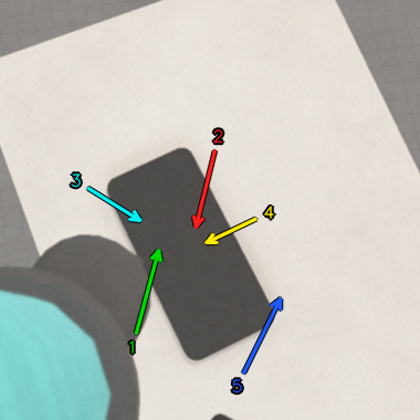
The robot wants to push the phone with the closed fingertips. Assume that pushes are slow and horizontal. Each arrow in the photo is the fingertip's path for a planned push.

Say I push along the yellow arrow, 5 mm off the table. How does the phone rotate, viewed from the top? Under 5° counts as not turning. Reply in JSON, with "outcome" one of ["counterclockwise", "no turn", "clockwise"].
{"outcome": "no turn"}
